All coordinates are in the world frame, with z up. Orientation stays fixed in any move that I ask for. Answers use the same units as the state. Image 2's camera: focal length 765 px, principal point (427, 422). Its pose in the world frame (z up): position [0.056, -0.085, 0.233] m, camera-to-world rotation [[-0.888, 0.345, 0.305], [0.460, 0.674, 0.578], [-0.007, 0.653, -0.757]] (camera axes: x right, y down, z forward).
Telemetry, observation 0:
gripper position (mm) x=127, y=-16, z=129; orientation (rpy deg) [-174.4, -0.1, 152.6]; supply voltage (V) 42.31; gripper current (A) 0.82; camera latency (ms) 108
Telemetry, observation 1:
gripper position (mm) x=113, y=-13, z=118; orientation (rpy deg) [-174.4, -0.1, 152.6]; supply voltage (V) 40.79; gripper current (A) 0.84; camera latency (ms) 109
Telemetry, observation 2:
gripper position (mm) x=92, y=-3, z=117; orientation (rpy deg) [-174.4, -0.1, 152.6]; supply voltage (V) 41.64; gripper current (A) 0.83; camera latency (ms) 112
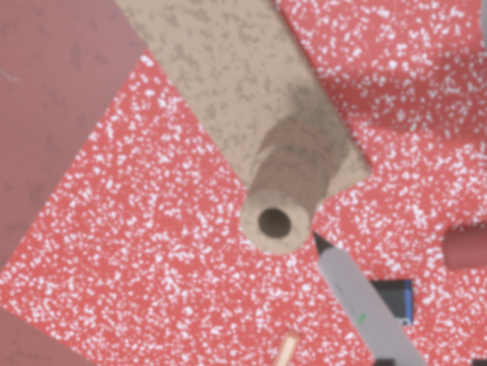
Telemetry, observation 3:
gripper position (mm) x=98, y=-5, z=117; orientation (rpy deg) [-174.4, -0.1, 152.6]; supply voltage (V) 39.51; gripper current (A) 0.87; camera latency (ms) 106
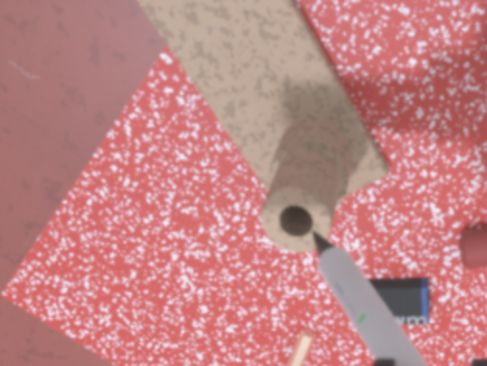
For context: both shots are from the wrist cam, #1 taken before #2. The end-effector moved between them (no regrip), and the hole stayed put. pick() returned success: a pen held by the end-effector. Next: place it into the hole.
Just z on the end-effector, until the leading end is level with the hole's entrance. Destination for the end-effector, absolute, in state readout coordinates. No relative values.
x=98, y=-5, z=108
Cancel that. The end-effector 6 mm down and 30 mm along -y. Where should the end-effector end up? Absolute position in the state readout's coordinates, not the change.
x=98, y=-35, z=111
